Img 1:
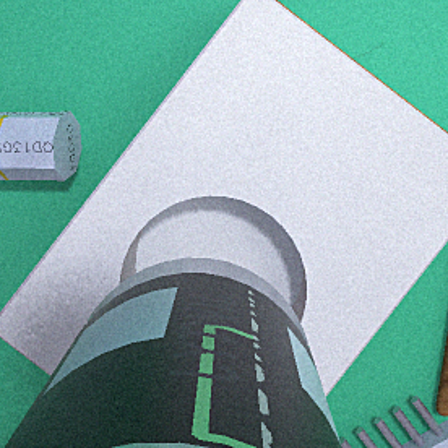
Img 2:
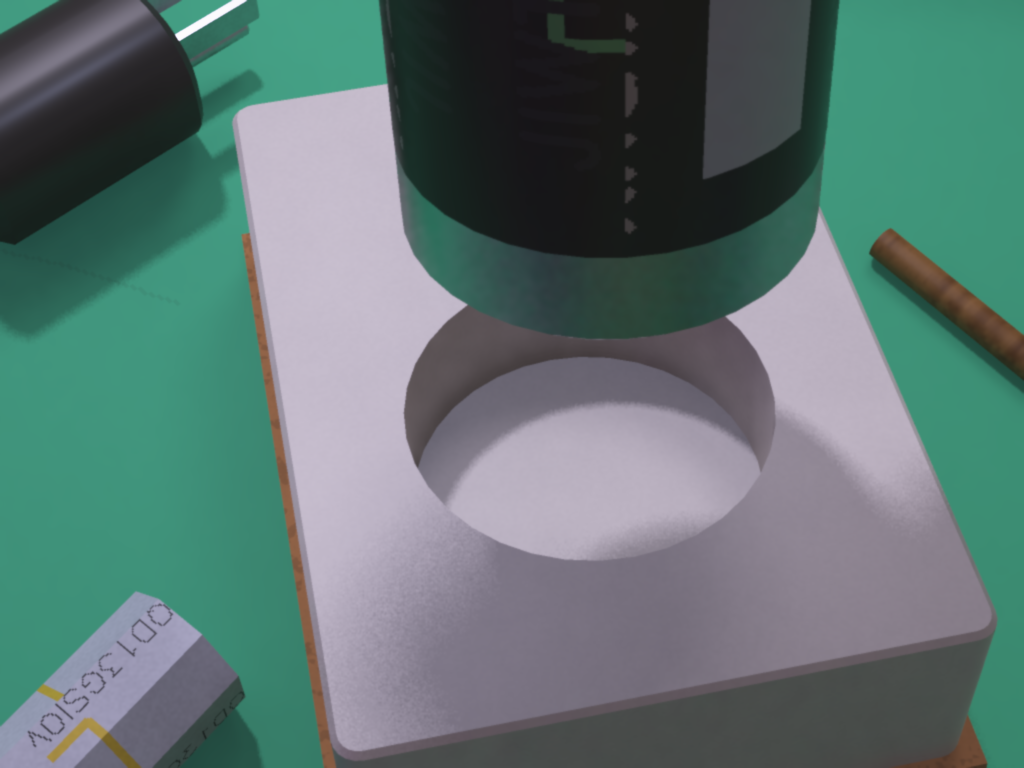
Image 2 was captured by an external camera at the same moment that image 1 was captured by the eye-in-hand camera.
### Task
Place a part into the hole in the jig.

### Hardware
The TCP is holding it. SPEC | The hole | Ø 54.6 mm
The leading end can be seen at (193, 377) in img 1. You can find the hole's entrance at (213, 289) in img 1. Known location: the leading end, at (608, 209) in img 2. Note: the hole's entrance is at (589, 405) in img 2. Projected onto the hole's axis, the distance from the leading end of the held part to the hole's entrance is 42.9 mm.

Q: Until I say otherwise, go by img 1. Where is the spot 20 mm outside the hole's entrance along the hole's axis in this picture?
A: (205, 319)

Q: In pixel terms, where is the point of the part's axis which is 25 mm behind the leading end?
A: (185, 437)

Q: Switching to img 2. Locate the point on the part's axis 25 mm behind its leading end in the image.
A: (608, 46)

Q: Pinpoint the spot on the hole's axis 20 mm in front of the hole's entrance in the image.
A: (589, 316)

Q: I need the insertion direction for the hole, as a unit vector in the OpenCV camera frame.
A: [0.03, 0.63, 0.77]

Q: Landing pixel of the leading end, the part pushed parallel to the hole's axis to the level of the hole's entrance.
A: (604, 416)

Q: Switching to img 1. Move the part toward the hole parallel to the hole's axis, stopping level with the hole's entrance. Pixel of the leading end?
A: (213, 299)

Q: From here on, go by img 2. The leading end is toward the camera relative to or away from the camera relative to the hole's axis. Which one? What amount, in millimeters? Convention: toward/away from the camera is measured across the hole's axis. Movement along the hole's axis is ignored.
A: Toward, 1.9 mm

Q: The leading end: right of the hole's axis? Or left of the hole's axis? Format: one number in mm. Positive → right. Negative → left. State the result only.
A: 2.3

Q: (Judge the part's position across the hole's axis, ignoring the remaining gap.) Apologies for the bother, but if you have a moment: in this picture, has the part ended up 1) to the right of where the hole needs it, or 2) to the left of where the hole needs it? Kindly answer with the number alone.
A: 1

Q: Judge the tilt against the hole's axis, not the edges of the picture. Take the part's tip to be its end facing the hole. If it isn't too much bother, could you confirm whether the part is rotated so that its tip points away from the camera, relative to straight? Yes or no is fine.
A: No

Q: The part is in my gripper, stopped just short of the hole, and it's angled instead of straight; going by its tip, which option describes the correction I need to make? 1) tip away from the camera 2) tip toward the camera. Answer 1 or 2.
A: 1

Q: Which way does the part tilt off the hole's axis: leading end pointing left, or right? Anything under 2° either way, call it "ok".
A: ok
